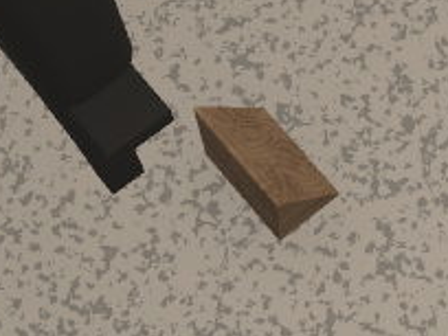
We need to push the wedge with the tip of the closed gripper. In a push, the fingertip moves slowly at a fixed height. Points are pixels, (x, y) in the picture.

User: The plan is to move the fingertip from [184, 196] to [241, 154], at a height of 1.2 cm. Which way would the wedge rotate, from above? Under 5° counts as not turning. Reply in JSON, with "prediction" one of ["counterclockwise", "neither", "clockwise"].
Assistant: {"prediction": "clockwise"}
